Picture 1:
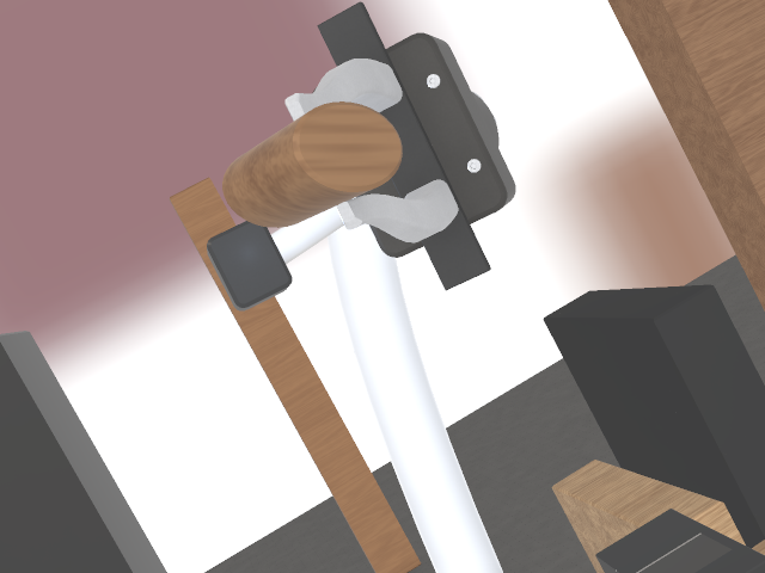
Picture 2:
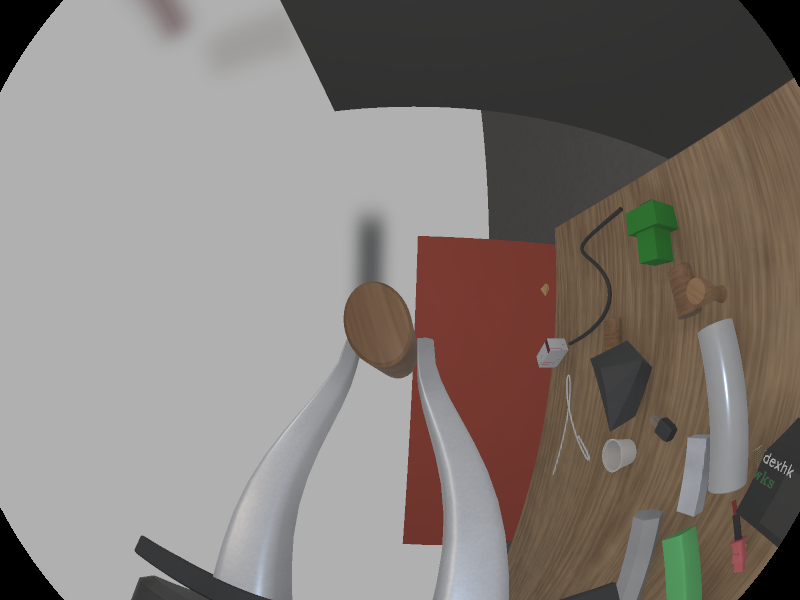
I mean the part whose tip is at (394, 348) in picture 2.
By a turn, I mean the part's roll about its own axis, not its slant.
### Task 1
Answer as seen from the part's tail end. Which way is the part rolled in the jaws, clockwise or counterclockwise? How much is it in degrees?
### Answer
counterclockwise, 19°
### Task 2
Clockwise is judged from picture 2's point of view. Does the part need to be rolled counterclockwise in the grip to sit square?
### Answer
no
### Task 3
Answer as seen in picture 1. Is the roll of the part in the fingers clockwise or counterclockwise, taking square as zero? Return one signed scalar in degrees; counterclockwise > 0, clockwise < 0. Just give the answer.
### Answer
-19
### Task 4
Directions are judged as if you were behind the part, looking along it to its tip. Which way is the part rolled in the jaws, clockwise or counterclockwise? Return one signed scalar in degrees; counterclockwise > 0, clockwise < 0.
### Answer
19
